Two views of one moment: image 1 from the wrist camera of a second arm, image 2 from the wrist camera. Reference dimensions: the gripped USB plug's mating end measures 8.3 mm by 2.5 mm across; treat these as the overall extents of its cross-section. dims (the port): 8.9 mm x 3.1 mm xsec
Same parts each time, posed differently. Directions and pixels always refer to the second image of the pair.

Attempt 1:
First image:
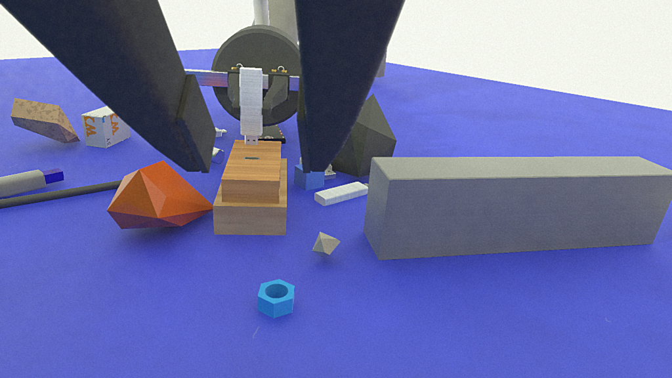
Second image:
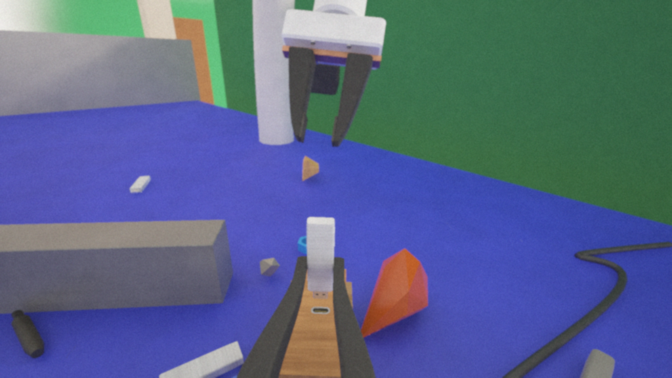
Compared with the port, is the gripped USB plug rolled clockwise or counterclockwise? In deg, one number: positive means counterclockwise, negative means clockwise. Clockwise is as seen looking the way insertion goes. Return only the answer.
0
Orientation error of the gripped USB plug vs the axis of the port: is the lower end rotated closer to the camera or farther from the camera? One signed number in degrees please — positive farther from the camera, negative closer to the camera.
0
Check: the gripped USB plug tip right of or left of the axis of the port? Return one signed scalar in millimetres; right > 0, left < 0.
0

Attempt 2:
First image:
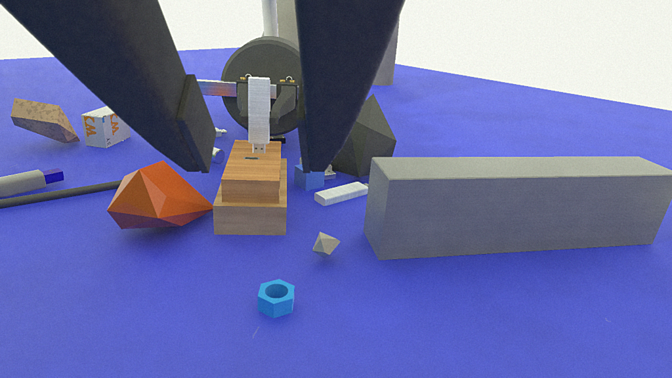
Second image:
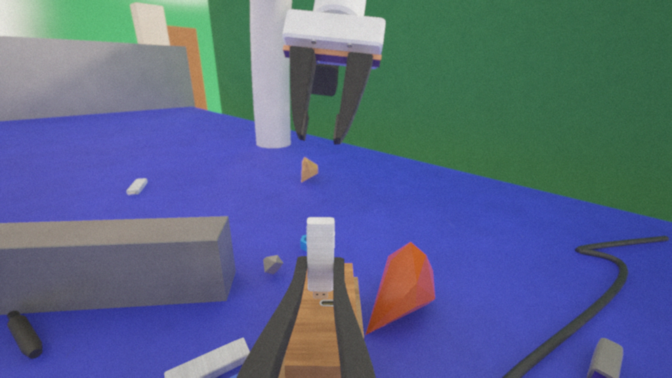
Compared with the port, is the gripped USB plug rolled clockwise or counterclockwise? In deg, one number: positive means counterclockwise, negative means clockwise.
+1
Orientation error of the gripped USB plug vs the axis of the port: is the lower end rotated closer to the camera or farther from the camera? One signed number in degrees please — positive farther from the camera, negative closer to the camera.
+1
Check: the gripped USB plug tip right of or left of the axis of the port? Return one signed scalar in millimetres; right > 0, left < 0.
-5
